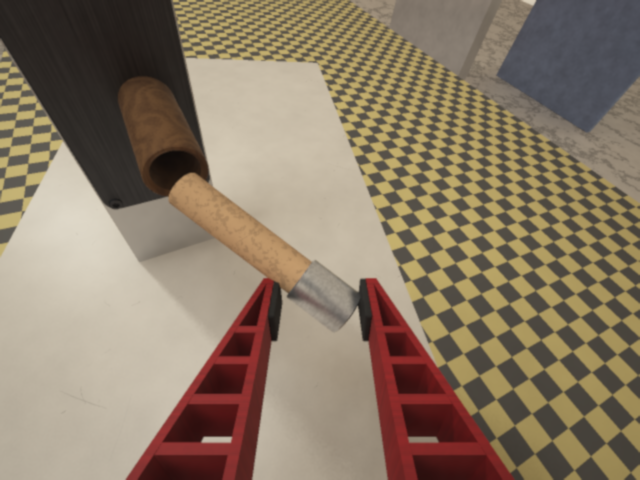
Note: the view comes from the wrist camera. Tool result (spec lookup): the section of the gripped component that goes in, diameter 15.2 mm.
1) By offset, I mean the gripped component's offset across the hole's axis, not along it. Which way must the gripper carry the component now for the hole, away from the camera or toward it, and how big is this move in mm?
Toward the camera, 4 mm.
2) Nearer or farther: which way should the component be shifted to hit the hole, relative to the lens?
Nearer
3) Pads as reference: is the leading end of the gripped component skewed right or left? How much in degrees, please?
Left, 53°
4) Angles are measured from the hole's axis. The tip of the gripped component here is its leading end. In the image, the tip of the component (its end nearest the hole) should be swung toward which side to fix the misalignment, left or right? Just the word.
right
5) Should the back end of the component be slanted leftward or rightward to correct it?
It should be slanted leftward.
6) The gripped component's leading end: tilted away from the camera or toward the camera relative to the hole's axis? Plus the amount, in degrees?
Toward, 21°
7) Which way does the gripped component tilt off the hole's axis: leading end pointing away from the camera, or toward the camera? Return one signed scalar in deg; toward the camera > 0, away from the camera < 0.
21
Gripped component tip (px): x=183, y=189
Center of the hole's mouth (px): x=177, y=173
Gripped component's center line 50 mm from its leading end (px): x=286, y=267
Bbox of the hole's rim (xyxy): [150, 152, 201, 192]
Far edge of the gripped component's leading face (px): x=184, y=199
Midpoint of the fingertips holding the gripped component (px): x=320, y=290
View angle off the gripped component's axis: 65°
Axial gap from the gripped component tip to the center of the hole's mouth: 5 mm
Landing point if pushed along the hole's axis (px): x=180, y=180
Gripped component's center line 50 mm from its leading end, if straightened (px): x=226, y=292
